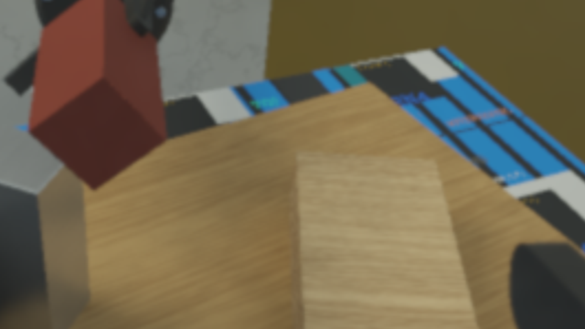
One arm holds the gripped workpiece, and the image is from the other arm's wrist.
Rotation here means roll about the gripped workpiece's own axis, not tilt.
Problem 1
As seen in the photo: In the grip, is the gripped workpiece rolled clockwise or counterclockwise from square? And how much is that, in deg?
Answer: 2.5° clockwise

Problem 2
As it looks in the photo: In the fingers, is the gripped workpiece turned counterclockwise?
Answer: No
